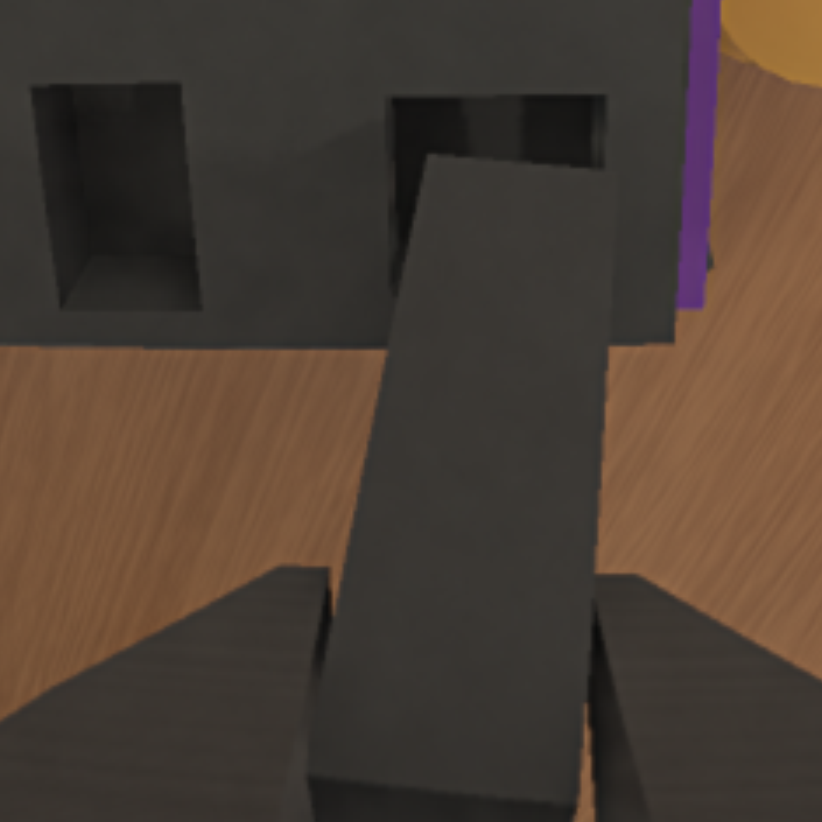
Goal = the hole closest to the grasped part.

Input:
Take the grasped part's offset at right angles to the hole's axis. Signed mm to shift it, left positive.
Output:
2.2 mm
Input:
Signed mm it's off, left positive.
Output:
-2.2 mm
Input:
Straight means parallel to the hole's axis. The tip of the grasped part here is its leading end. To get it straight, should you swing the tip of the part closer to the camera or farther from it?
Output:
farther
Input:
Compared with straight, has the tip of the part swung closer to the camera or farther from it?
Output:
closer
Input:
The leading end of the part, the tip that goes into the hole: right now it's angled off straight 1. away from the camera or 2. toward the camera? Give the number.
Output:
2
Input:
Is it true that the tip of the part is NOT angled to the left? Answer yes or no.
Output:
yes
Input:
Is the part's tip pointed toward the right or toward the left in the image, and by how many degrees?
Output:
Toward the right, 9°
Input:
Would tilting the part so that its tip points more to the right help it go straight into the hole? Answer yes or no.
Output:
no
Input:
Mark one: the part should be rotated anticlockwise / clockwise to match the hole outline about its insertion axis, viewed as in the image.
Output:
anticlockwise
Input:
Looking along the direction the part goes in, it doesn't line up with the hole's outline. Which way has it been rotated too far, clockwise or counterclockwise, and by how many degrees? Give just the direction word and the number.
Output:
clockwise 3
